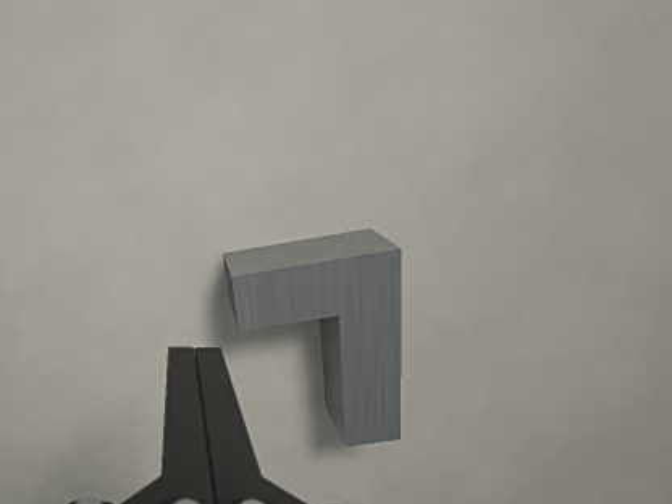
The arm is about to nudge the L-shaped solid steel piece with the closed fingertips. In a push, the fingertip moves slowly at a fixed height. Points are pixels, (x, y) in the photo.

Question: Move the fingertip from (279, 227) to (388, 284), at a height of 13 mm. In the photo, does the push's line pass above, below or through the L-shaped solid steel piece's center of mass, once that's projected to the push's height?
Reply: Above it

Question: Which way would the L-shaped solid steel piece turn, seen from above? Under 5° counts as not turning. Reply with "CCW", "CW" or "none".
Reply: CW
